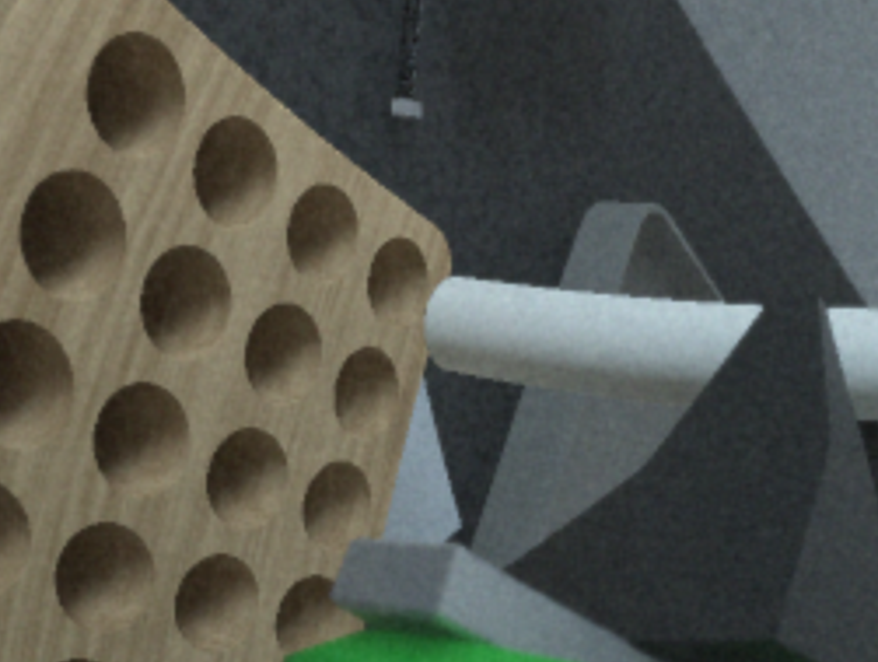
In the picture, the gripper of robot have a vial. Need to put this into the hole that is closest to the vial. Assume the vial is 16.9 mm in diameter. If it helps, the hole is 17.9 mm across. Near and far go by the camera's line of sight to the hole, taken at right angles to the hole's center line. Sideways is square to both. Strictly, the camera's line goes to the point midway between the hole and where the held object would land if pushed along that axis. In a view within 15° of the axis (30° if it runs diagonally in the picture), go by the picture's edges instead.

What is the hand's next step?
Move the vial 5.6 mm up in the image and 3.6 mm farther from the camera. Then guide it straight in.
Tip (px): [449, 322]
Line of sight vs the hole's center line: 50°
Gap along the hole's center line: 15.7 mm
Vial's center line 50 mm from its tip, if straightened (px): [715, 357]
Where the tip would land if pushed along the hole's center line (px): [383, 310]
